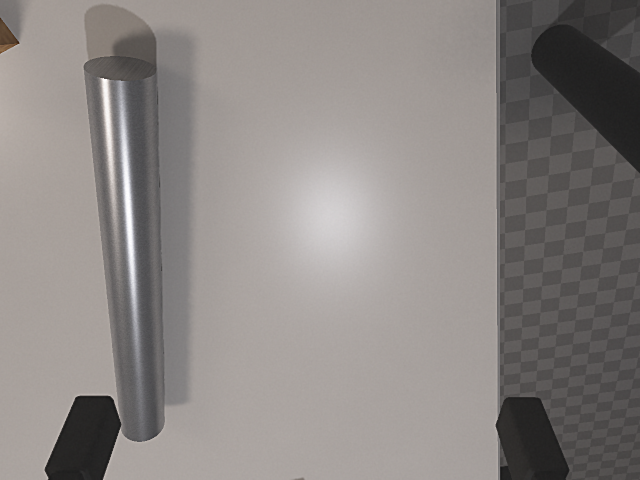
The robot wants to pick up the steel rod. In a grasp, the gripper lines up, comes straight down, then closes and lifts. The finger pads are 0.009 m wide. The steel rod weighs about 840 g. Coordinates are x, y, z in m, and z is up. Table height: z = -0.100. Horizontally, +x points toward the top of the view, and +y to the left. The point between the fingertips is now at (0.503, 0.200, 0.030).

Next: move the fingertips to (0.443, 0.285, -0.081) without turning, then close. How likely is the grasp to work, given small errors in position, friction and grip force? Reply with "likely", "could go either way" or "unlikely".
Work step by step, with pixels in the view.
Open fingertips: (33, 295) and (231, 296)
Their height above the table: 0.019 m
Way in: clear.
The fingers overlap it by 0.006 m from their tips.
They meet a corner or a slope.
That's too steep for friction to hold.
Answer: unlikely

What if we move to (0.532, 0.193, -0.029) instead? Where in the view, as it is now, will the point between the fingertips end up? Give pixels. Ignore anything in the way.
(331, 187)

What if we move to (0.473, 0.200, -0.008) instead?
(311, 372)

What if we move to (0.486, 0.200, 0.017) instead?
(310, 410)

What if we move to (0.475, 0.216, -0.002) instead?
(260, 382)

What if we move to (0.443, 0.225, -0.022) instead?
(246, 396)

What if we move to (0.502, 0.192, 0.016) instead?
(338, 368)

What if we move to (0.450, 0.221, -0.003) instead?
(251, 428)

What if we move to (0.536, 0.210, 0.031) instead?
(259, 317)
